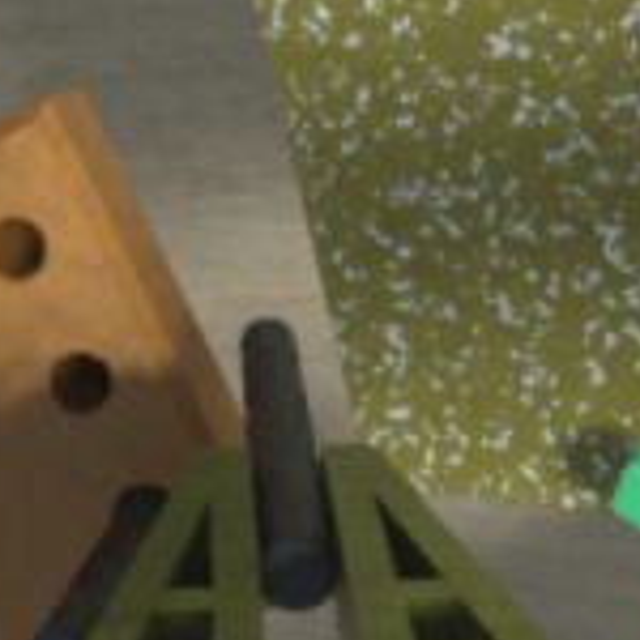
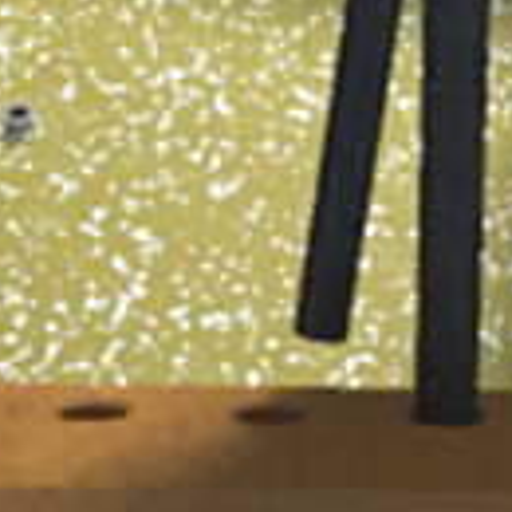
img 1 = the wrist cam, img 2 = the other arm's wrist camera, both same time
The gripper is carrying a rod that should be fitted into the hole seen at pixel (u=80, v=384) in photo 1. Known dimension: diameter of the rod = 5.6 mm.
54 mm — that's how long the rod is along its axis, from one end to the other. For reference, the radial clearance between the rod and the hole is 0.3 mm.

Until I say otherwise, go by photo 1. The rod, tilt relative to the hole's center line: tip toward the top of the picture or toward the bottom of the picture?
Up
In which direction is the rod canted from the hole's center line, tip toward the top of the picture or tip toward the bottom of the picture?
Up
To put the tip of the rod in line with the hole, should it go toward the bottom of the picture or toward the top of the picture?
Down
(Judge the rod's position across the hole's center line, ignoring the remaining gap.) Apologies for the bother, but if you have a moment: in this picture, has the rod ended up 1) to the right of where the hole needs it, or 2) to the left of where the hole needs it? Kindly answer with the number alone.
1
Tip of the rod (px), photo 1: [268, 343]
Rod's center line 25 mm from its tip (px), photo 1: [279, 429]
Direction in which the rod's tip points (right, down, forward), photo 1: [-0.07, -0.17, 0.98]
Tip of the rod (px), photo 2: [319, 338]
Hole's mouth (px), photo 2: [268, 411]
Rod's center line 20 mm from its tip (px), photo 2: [352, 137]
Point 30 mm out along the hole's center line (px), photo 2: [269, 61]
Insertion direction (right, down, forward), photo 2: [-0.01, 0.98, 0.20]
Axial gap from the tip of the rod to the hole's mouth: 1.4 mm
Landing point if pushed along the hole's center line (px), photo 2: [319, 352]
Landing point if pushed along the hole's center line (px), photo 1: [269, 340]
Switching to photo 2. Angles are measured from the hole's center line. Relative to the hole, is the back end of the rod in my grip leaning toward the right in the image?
Yes
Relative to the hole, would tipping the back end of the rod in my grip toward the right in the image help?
No
